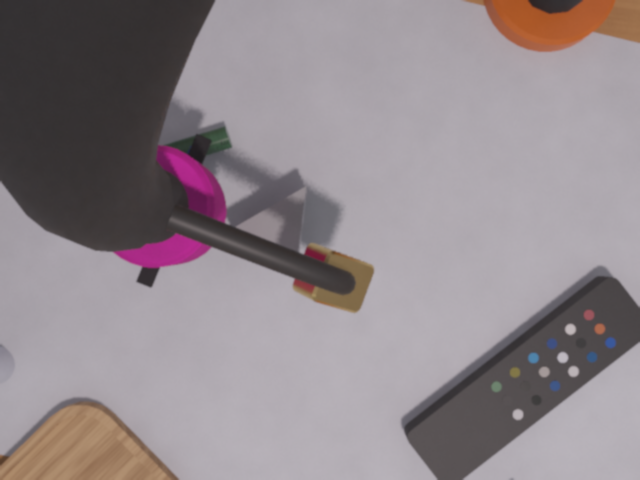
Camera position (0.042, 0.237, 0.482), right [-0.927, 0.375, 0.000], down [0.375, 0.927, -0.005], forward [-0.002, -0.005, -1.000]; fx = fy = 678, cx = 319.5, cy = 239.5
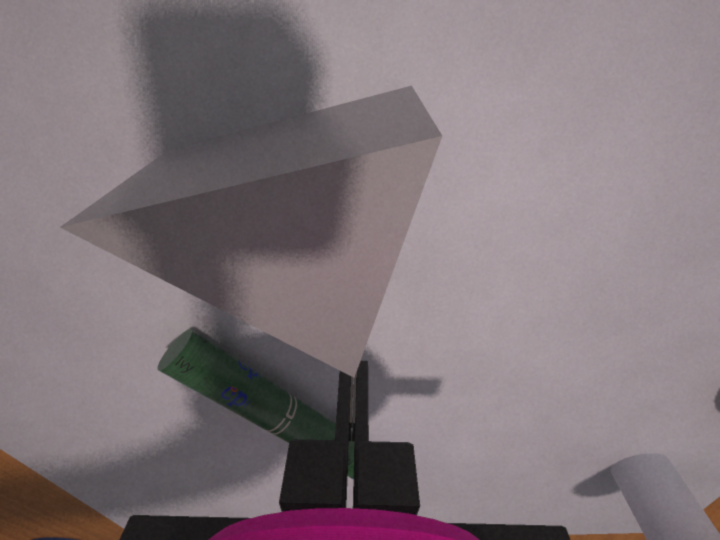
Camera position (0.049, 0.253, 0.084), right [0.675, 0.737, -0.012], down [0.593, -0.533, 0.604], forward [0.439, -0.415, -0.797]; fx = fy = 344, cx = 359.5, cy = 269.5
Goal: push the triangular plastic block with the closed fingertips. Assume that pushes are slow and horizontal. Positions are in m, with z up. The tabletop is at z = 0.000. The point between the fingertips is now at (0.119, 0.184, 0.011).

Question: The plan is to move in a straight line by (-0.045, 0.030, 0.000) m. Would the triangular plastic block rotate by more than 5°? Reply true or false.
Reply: true
